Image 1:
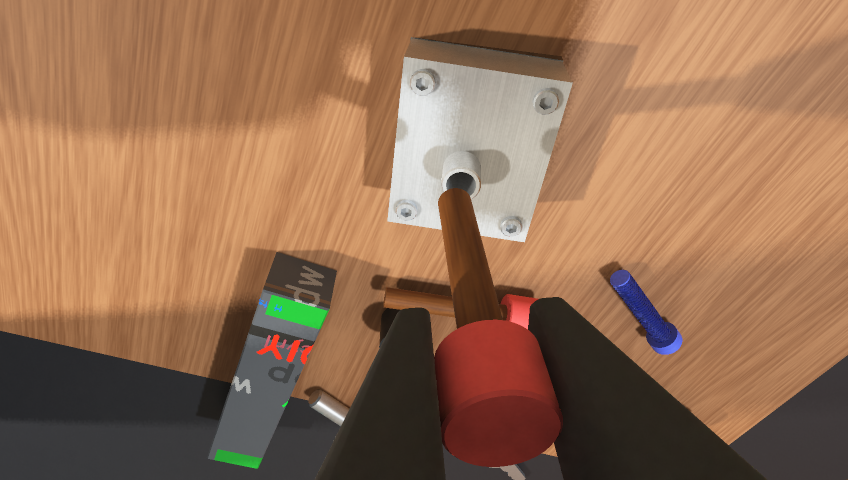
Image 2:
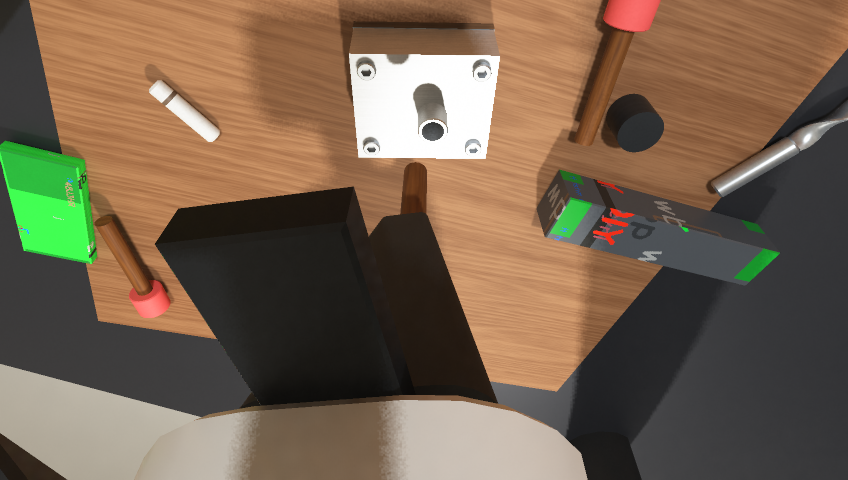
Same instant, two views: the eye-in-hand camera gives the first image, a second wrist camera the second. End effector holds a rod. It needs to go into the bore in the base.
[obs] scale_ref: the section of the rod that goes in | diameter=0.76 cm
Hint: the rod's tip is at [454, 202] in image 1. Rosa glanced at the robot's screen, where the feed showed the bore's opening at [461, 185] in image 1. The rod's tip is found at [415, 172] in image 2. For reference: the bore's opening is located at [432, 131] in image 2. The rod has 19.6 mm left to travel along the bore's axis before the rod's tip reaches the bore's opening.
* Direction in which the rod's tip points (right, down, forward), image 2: [0.02, -0.64, 0.77]
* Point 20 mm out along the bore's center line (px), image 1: [459, 226]
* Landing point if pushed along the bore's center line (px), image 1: [457, 164]
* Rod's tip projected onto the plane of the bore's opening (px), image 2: [415, 136]
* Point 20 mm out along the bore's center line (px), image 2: [434, 168]
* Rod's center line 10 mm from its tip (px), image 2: [414, 189]
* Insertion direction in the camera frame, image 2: [-0.01, -0.74, 0.68]
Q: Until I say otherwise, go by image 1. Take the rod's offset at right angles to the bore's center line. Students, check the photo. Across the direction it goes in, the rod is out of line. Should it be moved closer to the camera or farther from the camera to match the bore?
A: Farther
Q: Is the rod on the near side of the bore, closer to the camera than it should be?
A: Yes
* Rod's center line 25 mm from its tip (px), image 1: [468, 269]
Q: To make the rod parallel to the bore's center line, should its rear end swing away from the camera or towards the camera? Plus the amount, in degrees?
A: 1.0° away
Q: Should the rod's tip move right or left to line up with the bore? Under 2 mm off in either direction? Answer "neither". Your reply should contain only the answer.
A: neither
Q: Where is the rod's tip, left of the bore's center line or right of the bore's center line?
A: Left
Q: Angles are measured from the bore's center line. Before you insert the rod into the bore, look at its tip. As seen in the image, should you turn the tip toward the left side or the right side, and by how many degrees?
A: The right side, 7.8 degrees
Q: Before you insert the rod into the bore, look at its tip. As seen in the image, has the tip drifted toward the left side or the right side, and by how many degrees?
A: The left side, 7.8 degrees
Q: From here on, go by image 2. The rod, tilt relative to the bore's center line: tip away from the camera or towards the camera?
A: Away
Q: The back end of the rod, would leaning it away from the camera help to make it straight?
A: Yes
